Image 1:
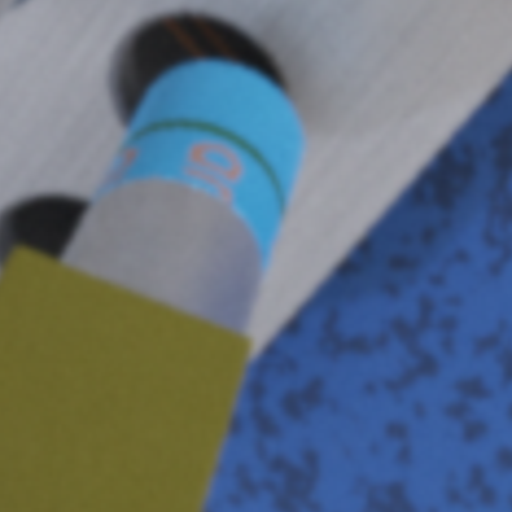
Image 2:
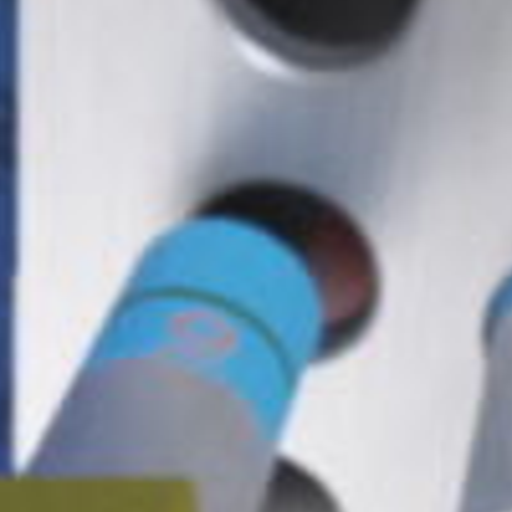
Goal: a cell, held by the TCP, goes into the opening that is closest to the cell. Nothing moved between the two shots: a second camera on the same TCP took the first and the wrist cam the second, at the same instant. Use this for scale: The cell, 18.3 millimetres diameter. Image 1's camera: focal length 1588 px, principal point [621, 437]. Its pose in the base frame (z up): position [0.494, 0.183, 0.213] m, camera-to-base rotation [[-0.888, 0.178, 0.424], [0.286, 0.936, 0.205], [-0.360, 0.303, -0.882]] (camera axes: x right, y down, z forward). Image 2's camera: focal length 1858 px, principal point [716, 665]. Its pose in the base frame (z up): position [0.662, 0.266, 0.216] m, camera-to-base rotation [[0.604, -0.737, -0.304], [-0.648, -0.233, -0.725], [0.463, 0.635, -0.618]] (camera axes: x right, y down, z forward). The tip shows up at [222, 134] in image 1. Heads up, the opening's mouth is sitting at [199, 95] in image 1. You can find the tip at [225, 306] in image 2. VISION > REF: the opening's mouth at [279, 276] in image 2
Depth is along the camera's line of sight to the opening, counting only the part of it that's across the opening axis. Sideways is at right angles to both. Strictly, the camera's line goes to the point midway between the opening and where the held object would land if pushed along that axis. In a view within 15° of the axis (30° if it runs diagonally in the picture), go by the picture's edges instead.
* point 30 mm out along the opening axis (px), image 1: [137, 230]
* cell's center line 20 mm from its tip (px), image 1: [184, 226]
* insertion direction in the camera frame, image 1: [0.00, -0.62, 0.78]
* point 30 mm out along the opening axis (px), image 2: [215, 436]
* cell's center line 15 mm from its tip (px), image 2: [190, 384]
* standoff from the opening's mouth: 6.1 mm
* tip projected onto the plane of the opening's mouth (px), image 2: [238, 276]
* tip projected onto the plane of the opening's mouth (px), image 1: [233, 109]
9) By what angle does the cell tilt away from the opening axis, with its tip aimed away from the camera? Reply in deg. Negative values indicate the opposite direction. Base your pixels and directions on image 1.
0
